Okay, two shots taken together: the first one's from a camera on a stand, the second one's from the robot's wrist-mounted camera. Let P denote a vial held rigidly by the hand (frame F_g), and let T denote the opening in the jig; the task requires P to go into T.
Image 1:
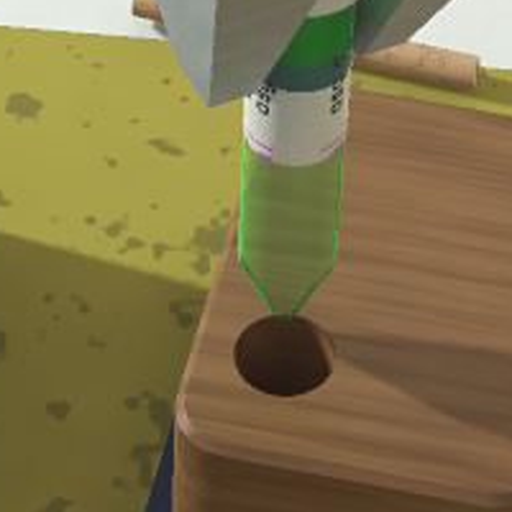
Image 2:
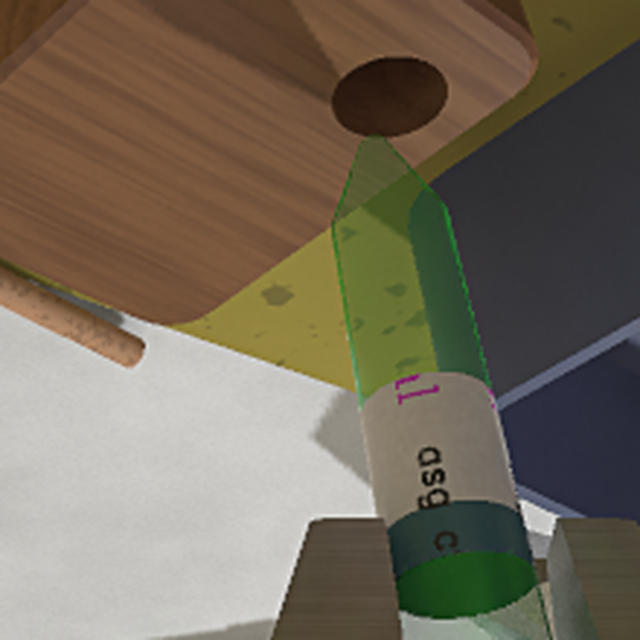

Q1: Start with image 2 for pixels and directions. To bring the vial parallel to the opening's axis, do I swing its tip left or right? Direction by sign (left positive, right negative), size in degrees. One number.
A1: 0
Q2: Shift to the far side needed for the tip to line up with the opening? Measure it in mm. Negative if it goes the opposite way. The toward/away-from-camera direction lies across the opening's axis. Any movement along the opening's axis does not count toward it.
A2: -3
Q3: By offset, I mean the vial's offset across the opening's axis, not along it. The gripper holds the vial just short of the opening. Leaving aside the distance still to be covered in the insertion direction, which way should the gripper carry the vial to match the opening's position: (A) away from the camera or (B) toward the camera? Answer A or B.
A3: B
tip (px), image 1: (284, 310)
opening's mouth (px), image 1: (284, 354)
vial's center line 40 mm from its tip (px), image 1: (298, 73)
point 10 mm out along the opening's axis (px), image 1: (288, 299)
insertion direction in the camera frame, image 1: [-0.07, 0.83, 0.55]
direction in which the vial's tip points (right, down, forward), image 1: [-0.07, 0.83, 0.55]
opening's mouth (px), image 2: (389, 98)
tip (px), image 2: (373, 144)
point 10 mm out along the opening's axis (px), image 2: (405, 170)
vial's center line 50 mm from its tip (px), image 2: (471, 625)
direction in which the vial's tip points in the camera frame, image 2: [-0.07, -0.66, 0.75]
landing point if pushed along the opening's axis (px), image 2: (369, 123)
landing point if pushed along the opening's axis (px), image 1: (283, 327)
